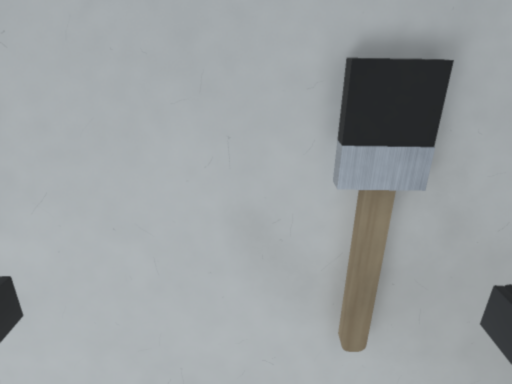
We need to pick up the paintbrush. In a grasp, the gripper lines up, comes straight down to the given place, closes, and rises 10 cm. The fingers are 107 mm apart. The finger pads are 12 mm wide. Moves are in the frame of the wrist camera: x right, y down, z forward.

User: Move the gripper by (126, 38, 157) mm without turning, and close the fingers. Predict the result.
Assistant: A finger hits the paintbrush on the way in.

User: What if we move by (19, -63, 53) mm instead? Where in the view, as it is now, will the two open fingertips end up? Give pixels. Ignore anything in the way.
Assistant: (164, 88) and (444, 94)

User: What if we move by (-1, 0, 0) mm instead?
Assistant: (14, 295) and (480, 304)

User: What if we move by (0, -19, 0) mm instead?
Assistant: (18, 212) and (485, 221)

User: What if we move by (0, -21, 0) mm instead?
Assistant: (18, 203) and (485, 212)
